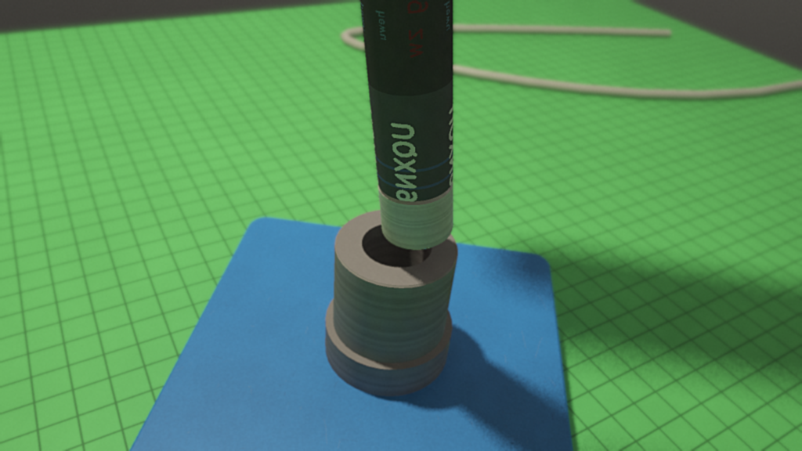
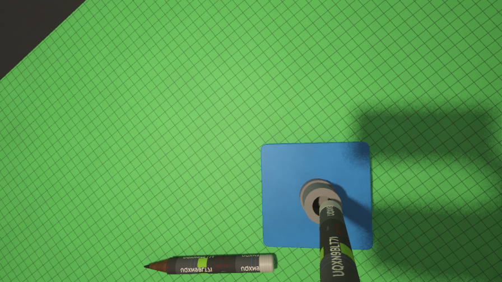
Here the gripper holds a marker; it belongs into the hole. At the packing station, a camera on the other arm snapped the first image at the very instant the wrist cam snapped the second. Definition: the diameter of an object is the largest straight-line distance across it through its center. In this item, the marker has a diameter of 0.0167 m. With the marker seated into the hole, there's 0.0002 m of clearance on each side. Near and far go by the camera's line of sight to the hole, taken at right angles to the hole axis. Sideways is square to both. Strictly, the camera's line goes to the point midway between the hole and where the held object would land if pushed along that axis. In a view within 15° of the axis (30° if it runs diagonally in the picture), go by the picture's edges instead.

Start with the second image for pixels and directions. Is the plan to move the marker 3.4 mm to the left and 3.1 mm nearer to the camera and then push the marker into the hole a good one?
Not yet. Swing the marker's back end 8.3 degrees to the right, pivoting on its leading end. Then make that move, and slide it straight in.
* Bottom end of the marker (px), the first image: [417, 228]
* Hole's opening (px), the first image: [396, 244]
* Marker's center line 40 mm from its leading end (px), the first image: [409, 70]
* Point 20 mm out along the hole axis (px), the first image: [404, 174]
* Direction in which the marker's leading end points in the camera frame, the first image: [0.05, 0.77, 0.64]
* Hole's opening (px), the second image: [323, 206]
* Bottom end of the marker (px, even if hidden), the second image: [330, 210]
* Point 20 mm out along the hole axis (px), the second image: [327, 214]
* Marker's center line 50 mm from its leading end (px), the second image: [334, 239]
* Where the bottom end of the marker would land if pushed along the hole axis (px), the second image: [328, 207]
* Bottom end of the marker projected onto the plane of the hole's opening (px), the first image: [415, 249]
